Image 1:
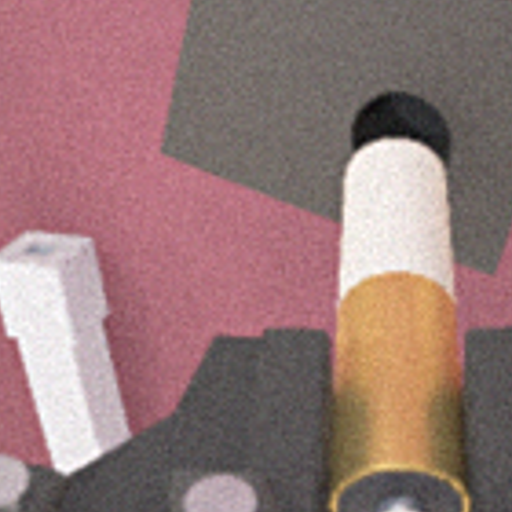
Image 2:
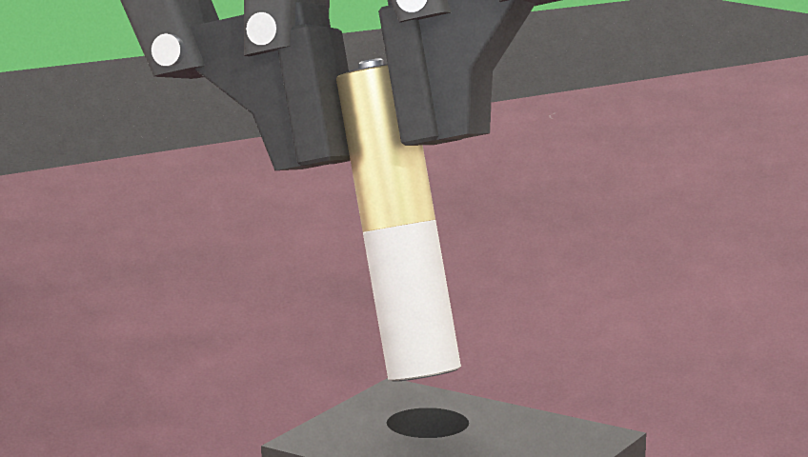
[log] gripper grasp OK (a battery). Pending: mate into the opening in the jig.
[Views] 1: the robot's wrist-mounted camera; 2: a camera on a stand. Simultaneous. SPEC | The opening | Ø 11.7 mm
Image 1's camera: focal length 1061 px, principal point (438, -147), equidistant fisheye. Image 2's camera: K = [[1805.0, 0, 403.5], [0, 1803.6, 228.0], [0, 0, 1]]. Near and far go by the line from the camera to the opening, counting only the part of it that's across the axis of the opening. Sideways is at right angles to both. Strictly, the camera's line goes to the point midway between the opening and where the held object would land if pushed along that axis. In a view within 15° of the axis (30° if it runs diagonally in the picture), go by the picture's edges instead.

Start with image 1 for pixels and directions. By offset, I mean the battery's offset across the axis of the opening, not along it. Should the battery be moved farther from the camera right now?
No
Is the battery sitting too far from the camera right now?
Yes
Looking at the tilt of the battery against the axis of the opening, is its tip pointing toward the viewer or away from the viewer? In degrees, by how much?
toward, 3°
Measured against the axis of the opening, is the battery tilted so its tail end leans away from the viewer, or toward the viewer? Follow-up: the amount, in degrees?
away, 3°
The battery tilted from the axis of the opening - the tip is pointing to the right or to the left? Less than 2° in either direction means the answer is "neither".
left
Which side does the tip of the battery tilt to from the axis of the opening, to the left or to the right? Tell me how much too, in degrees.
left, 18°
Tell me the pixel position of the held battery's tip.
(395, 178)
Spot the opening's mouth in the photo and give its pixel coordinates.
(400, 140)
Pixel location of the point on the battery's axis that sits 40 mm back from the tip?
(399, 469)
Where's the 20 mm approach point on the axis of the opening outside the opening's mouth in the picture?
(350, 214)
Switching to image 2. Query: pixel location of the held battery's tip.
(424, 375)
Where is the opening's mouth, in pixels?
(427, 422)
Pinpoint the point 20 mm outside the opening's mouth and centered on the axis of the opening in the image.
(427, 287)
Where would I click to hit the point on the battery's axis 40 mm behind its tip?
(376, 97)
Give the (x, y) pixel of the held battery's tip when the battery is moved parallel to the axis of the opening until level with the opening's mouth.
(424, 417)
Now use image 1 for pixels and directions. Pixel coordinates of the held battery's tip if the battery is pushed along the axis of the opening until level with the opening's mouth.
(409, 156)
